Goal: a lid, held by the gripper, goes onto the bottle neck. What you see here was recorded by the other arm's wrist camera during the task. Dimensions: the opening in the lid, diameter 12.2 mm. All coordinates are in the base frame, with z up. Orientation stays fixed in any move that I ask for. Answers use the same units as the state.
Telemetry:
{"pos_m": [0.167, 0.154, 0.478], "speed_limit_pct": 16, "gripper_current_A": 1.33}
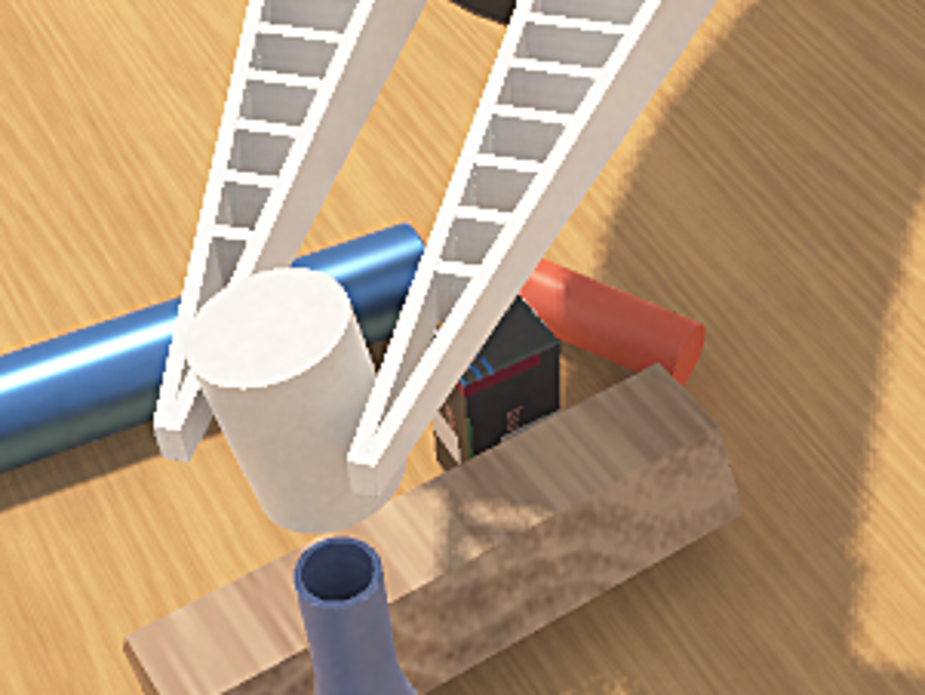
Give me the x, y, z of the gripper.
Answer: [0.167, 0.154, 0.478]
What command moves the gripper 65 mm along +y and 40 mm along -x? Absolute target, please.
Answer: [0.127, 0.219, 0.478]
